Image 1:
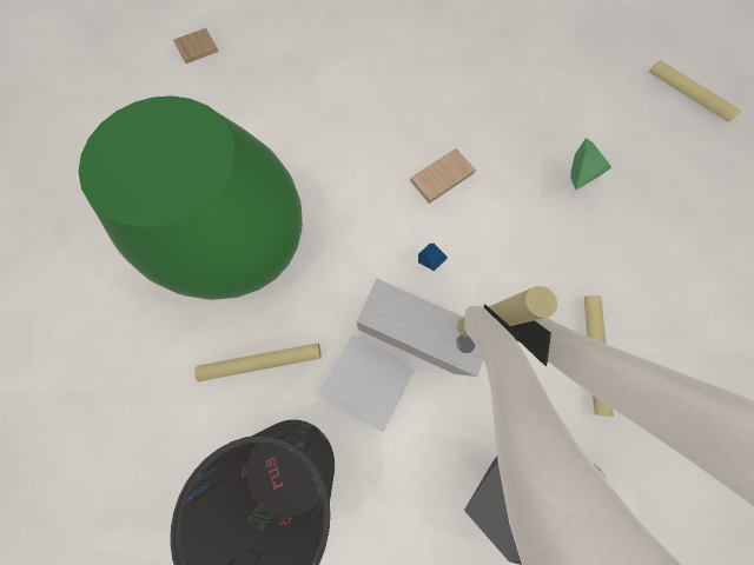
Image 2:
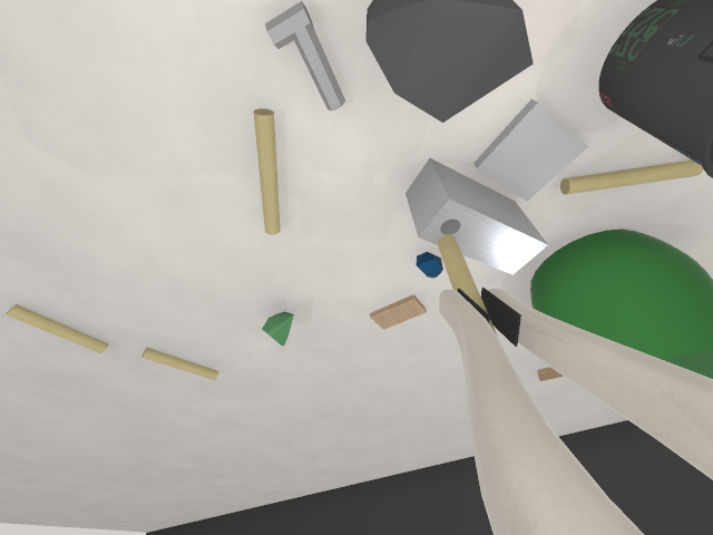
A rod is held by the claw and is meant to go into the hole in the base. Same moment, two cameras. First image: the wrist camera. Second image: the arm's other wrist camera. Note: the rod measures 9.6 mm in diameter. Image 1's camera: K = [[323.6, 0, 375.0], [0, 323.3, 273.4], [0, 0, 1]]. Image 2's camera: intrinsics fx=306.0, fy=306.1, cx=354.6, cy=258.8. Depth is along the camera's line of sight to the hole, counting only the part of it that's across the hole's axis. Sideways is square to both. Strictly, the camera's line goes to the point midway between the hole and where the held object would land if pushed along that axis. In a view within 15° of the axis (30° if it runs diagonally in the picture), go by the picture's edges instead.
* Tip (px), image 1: (466, 326)
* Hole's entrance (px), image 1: (465, 343)
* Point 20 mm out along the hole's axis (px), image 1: (479, 340)
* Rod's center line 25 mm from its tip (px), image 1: (483, 321)
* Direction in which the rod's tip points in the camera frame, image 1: [-0.04, 0.26, 0.96]
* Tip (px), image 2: (446, 241)
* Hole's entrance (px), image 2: (450, 227)
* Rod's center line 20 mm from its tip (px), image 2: (457, 269)
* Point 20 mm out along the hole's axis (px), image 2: (461, 254)
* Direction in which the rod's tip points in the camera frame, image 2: [-0.03, -0.68, 0.73]
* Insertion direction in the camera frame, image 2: [-0.03, -0.68, 0.73]
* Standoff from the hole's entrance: 1.5 mm
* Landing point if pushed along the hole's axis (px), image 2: (445, 240)
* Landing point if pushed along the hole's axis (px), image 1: (465, 327)

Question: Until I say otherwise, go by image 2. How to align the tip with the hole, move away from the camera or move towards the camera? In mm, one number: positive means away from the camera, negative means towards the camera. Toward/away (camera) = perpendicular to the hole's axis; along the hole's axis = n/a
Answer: -6.9

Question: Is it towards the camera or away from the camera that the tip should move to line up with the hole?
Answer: Towards
